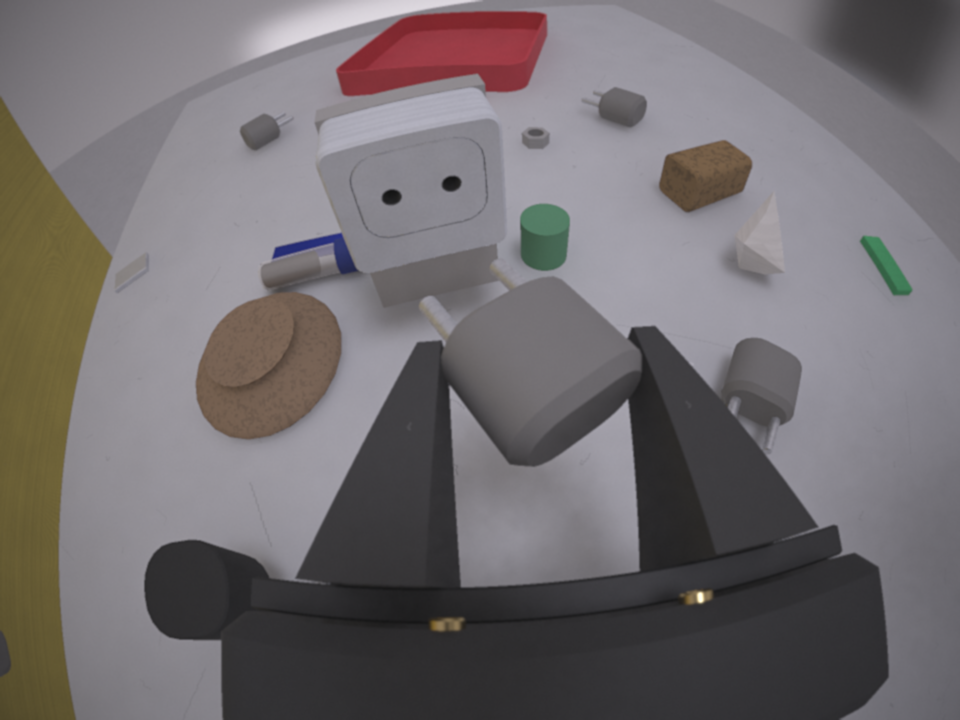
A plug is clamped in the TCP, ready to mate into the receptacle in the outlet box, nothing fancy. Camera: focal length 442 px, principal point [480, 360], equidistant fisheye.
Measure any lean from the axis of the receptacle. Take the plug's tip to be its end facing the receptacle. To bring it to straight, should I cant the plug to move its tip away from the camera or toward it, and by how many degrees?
Tip toward the camera, 1.8°
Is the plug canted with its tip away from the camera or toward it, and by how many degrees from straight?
Tip away from the camera, 1.8°
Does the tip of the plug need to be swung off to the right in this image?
Yes.
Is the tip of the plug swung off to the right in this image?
No.
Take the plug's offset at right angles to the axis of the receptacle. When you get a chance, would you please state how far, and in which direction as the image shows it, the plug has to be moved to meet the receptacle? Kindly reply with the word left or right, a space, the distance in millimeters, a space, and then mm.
left 4.2 mm
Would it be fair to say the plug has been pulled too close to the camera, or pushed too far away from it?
pulled
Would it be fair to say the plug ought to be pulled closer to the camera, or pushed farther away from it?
pushed
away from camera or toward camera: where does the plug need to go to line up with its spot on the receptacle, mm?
away from camera, 4.6 mm
